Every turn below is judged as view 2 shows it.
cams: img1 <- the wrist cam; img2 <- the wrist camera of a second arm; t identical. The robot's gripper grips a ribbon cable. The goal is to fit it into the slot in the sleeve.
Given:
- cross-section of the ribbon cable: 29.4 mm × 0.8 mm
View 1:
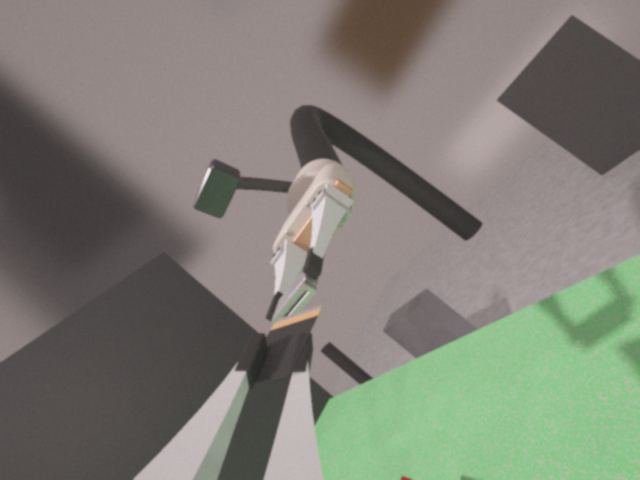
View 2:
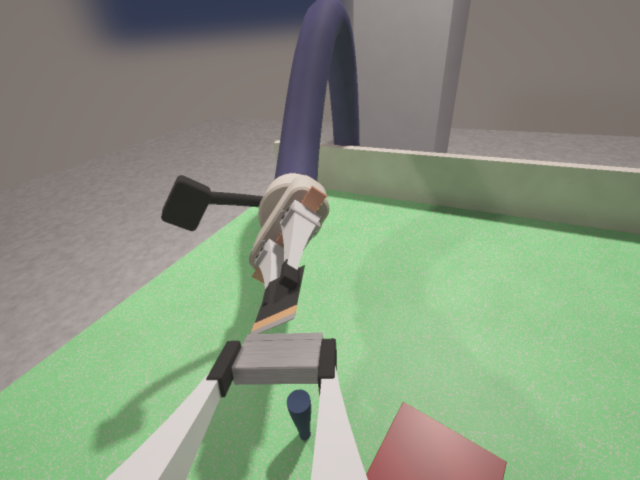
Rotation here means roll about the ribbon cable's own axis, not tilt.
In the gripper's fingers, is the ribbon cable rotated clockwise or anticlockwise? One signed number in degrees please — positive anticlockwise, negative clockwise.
-24
